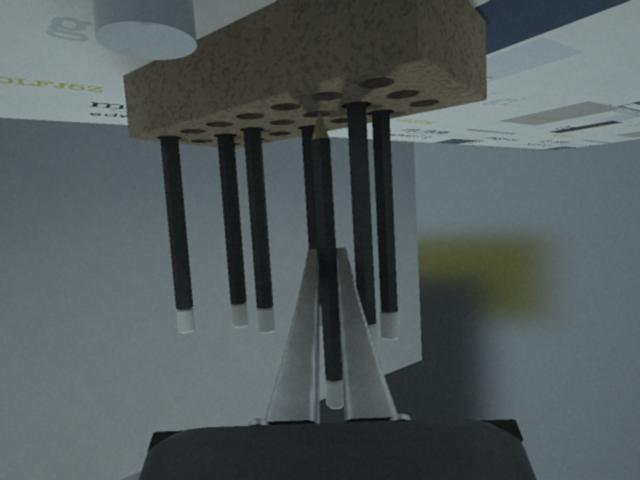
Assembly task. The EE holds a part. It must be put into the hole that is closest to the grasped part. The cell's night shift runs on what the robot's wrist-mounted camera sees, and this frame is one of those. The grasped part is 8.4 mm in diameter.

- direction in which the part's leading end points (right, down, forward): [-0.06, -0.99, -0.09]
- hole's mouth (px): [316, 114]
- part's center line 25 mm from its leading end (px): [322, 175]
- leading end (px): [319, 112]
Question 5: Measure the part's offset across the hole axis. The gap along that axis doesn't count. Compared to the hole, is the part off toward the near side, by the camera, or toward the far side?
Toward the near side, 3 mm.
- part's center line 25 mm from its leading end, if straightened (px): [322, 175]
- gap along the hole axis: 0 mm
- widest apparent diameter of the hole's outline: 28 px
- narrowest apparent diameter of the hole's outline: 6 px
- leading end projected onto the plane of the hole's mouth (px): [319, 112]
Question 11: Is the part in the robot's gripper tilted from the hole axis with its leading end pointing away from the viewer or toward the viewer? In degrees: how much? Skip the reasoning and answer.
0 degrees
